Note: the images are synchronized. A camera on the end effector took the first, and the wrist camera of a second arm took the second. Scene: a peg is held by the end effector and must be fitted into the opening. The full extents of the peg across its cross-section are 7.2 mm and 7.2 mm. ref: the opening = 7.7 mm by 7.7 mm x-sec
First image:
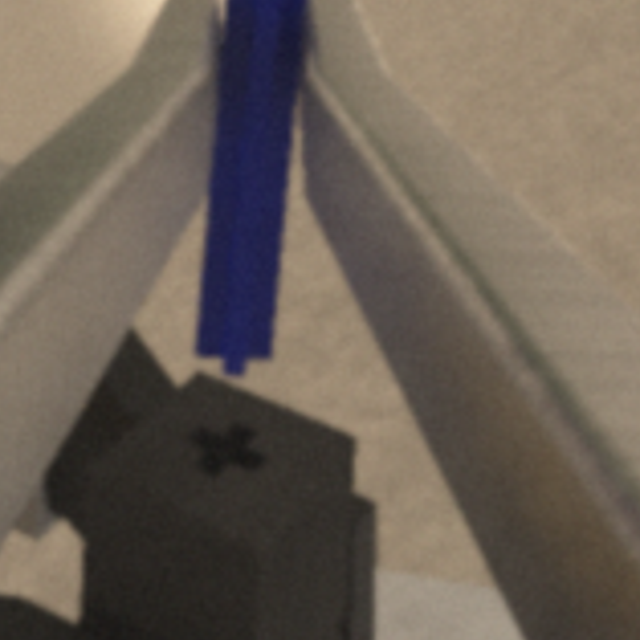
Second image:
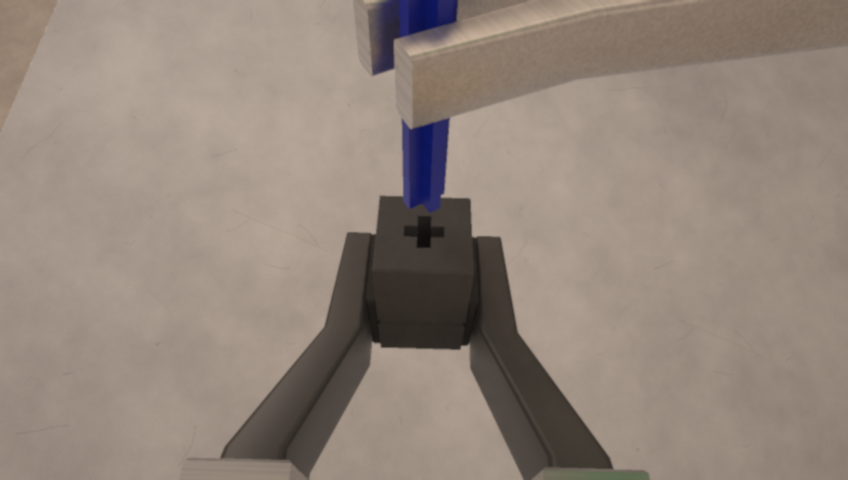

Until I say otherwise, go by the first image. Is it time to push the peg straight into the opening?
Not yet. Roll the peg 33 degrees clockwise, as seen from its back end. Then guide it straight in.

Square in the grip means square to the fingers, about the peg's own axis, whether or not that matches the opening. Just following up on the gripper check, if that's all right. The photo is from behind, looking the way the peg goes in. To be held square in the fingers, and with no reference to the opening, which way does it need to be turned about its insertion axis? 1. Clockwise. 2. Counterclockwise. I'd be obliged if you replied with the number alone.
1

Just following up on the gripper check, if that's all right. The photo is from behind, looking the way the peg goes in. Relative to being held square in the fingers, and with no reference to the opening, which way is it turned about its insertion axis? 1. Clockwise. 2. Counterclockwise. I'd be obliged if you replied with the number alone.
2

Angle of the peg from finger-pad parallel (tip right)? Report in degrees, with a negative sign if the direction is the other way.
-3

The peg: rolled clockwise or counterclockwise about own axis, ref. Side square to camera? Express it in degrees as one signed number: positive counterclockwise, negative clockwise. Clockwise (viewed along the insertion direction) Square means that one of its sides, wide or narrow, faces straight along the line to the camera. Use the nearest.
4
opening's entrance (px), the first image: (225, 449)
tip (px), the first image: (232, 356)
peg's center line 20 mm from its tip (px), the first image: (251, 150)
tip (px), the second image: (423, 199)
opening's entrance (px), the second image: (424, 231)
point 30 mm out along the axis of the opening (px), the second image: (428, 101)
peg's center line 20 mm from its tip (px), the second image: (426, 104)
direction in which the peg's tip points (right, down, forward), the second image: [-0.02, 0.63, 0.77]
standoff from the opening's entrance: 9.0 mm
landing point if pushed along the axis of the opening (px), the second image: (423, 231)
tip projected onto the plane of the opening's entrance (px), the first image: (227, 447)

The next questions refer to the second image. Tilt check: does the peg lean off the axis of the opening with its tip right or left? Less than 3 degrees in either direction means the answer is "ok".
ok
